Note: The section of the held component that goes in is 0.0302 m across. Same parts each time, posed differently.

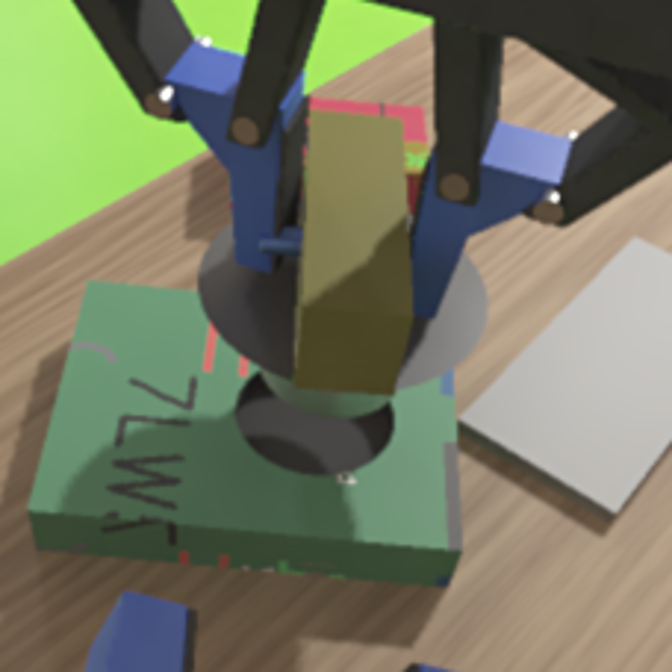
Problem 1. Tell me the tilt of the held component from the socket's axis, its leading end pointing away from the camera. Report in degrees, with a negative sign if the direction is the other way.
0
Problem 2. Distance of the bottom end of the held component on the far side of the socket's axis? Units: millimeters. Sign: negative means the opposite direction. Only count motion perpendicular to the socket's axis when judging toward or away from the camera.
3.0
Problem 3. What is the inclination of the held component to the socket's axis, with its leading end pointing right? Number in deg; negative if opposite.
0
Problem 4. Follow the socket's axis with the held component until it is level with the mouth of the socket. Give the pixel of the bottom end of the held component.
[325, 404]
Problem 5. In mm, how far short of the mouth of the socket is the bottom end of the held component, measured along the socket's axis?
11.3 mm

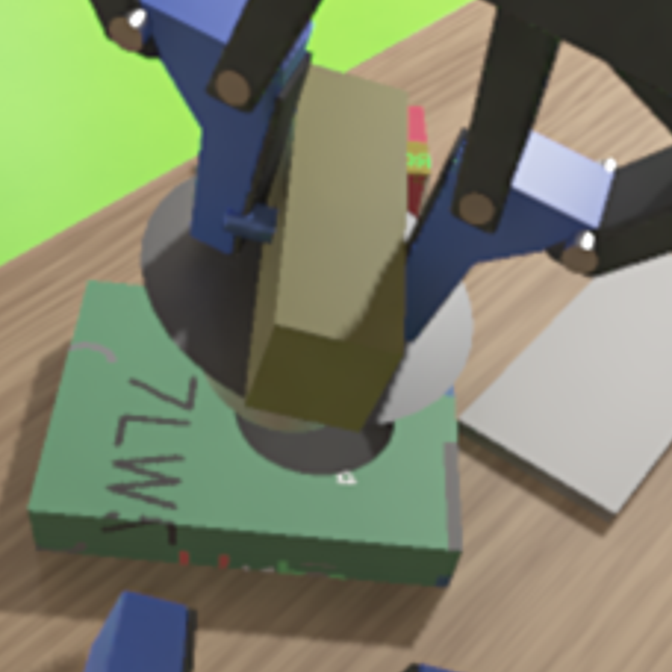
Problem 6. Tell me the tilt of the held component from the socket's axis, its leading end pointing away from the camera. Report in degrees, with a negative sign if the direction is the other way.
5
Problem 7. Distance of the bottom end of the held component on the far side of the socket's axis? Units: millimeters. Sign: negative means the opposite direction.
-18.6
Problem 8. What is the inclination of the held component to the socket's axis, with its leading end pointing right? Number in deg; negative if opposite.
-11
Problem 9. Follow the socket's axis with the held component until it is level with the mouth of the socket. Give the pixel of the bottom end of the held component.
[269, 475]
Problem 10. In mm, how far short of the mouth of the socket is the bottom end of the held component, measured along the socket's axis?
30.6 mm

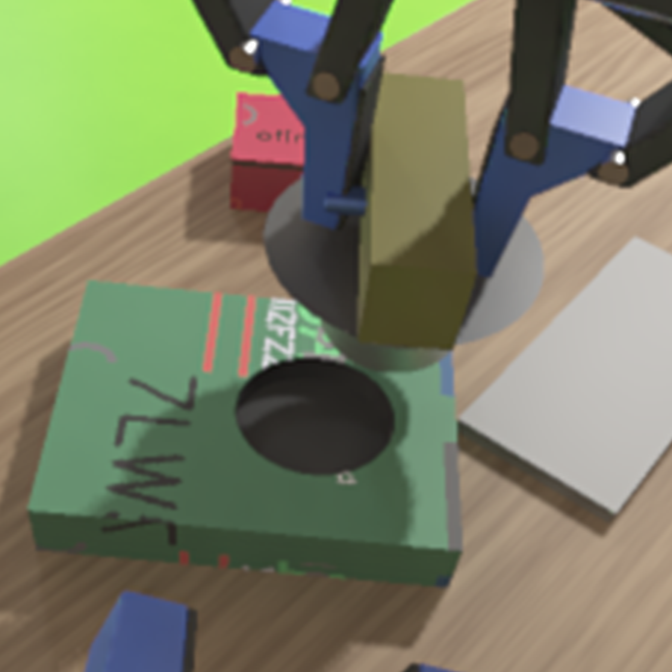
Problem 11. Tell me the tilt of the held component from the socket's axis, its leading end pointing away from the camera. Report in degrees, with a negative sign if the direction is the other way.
2
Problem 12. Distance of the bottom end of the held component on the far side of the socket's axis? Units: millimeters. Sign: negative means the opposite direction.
17.6
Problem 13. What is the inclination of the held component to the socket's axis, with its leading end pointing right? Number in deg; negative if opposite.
0
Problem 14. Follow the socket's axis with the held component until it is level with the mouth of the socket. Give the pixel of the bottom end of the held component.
[379, 366]
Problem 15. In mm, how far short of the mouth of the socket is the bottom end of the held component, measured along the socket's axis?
12.5 mm

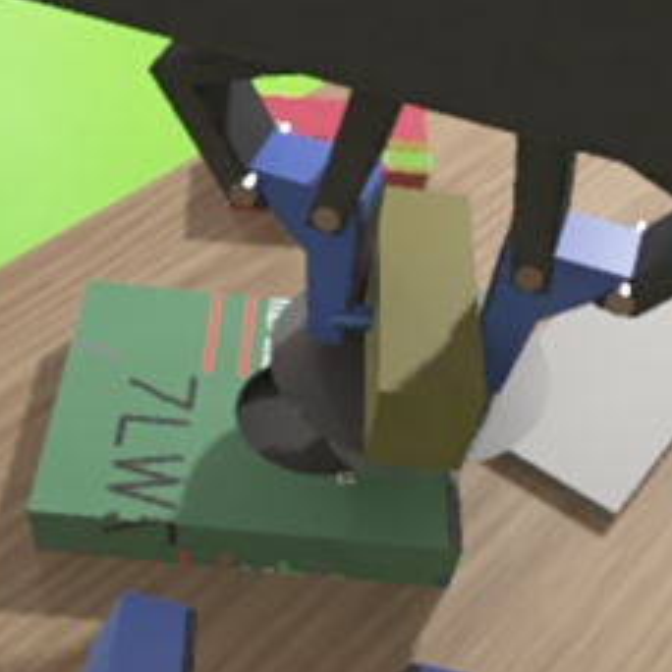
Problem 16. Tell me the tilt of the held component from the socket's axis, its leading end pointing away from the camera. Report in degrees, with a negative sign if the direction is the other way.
0
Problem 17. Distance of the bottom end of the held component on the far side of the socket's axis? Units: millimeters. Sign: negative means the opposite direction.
-1.1
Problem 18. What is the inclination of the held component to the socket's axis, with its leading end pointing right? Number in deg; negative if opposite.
0
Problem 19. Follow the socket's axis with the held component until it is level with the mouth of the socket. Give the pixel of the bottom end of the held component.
[392, 431]
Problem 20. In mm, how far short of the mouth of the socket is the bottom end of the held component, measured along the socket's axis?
0.5 mm

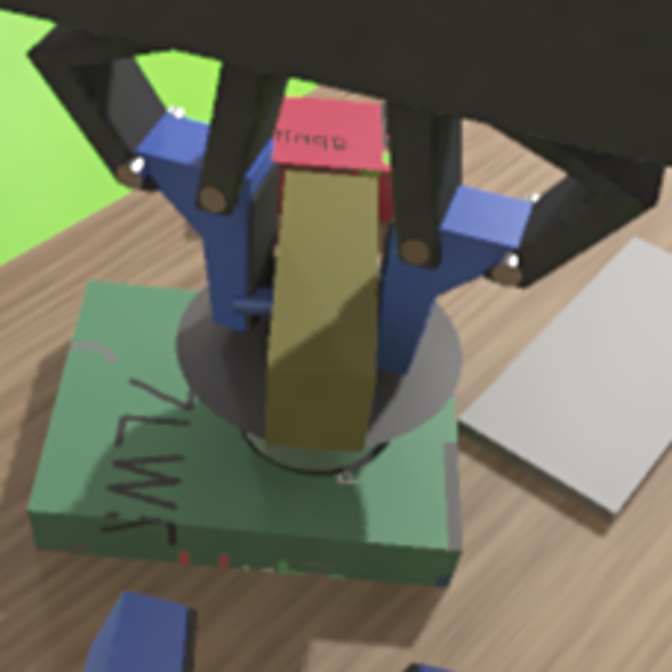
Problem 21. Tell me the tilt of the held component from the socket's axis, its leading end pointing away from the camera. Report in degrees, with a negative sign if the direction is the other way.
-1
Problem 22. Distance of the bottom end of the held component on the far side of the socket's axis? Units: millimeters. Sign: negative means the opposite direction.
-3.8
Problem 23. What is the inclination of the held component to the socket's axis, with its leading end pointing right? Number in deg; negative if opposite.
2
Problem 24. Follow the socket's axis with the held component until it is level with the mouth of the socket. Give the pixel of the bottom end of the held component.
[311, 426]
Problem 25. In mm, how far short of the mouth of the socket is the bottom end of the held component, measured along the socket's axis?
2.2 mm

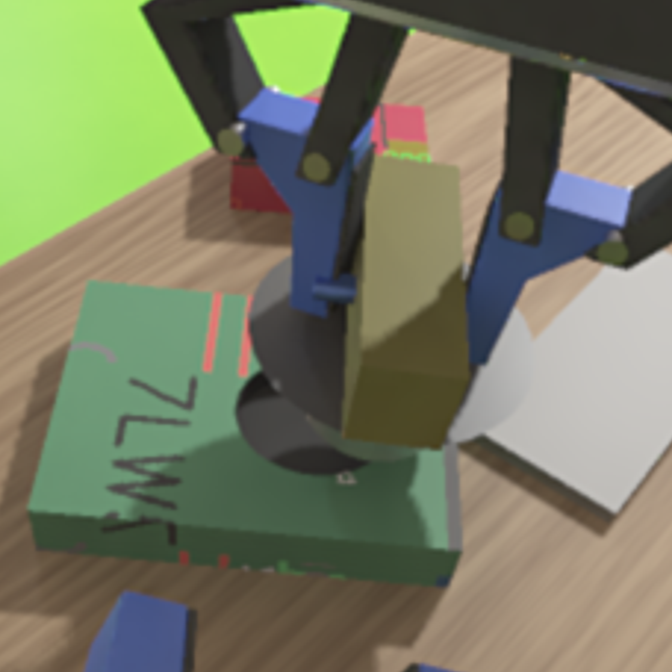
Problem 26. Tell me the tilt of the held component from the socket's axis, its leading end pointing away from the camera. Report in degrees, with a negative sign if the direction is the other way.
1
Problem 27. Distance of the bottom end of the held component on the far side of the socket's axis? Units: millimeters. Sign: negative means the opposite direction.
-1.7
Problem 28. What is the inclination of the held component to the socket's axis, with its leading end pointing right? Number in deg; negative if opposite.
-2
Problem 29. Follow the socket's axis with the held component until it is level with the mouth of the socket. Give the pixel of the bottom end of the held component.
[367, 428]
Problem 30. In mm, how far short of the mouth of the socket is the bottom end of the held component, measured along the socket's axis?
6.7 mm

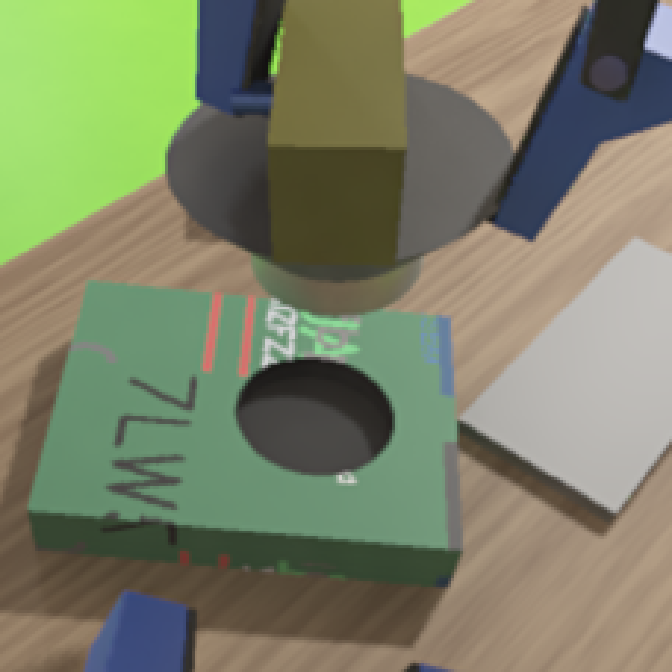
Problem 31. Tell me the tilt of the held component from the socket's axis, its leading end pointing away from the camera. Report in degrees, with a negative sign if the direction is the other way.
-1
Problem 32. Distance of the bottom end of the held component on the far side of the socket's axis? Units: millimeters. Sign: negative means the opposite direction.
-5.1
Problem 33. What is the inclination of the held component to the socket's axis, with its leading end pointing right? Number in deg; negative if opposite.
6
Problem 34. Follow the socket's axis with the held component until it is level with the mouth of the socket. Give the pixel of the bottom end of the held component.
[312, 430]
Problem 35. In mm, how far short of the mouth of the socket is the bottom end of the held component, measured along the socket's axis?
43.5 mm

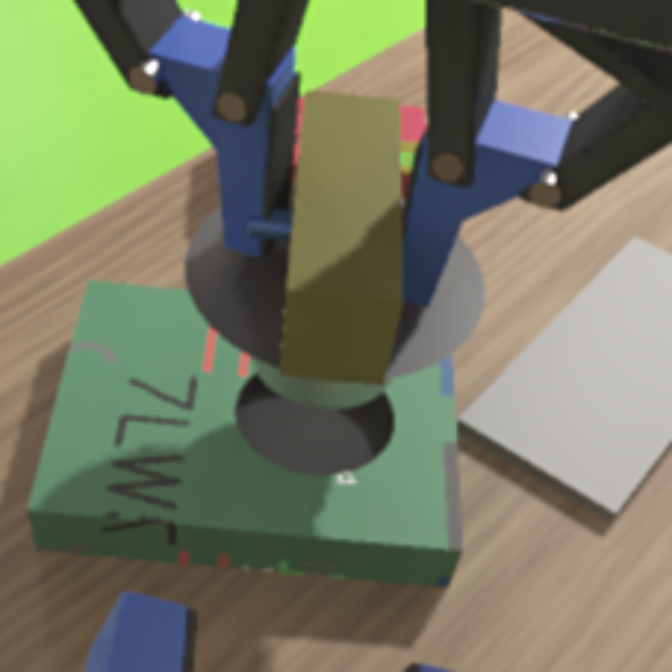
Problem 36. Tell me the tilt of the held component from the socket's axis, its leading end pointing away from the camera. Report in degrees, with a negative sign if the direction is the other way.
0
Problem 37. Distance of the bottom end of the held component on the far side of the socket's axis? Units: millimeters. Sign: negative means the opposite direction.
0.0
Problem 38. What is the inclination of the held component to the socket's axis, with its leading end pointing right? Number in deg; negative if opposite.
0
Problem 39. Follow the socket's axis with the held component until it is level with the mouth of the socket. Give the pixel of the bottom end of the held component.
[315, 413]
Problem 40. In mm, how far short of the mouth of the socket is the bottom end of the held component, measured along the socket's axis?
16.6 mm
